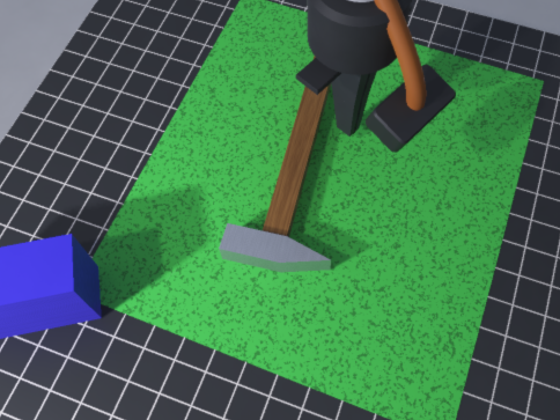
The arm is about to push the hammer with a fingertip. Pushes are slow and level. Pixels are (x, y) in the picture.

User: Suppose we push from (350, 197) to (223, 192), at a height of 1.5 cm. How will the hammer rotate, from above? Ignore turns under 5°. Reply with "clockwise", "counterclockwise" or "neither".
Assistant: counterclockwise
